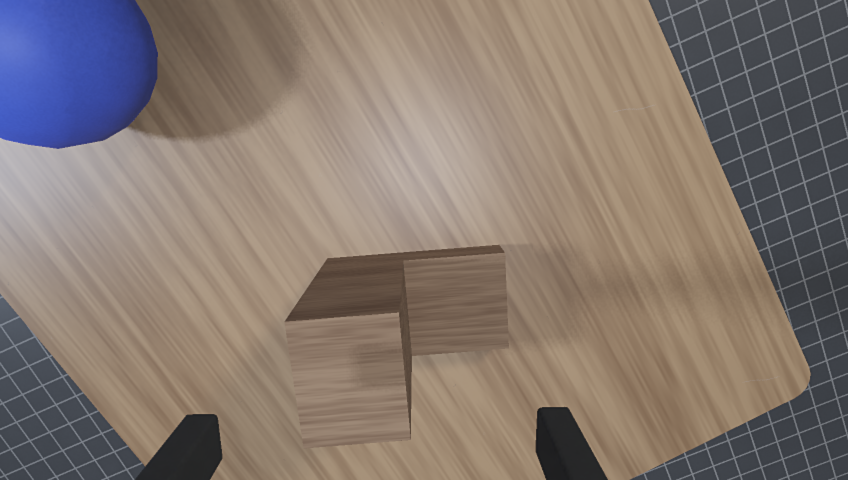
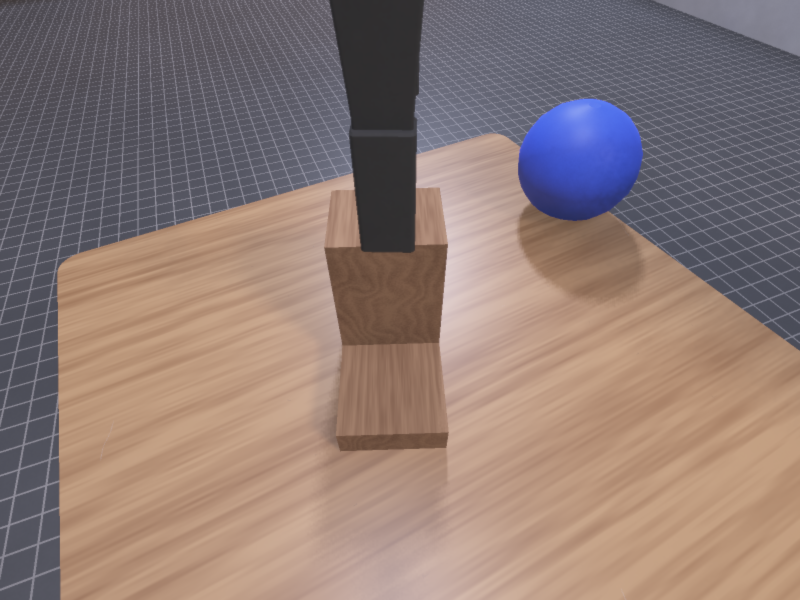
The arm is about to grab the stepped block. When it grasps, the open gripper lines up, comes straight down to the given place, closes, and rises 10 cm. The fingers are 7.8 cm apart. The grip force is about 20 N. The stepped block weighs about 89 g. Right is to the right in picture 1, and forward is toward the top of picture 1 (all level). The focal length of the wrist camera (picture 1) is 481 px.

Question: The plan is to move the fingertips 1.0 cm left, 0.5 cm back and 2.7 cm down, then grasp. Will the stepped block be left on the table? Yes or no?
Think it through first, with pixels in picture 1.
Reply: Open fingertips: [224, 396] and [480, 391]
Their height above the table: 8.2 cm
Way in: clear.
Between the pads: nothing. They close 0.7 cm short of it.
Answer: Yes
